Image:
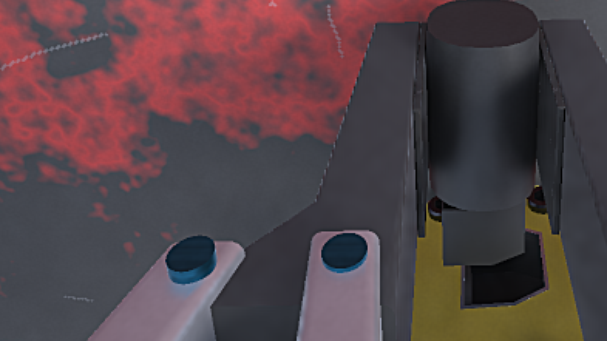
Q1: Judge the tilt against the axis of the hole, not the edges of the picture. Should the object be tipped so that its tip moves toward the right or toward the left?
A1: Its tip should move toward the right.
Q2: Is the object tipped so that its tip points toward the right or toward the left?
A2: Its tip points toward the left.
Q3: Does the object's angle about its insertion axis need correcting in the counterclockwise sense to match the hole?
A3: No.
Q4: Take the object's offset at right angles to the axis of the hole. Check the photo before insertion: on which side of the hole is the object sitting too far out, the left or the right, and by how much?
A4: The left, 3.3 mm
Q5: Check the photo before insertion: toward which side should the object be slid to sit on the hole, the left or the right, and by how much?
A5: The right, 3.3 mm
